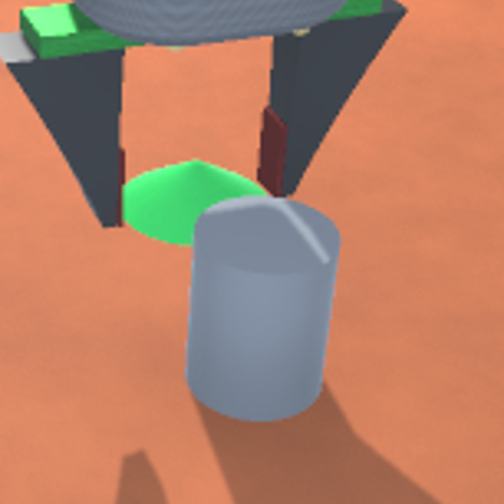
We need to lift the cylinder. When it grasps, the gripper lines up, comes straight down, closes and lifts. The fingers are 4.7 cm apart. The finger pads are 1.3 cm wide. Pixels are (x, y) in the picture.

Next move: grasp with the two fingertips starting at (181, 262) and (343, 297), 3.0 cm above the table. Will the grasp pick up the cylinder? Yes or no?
Yes
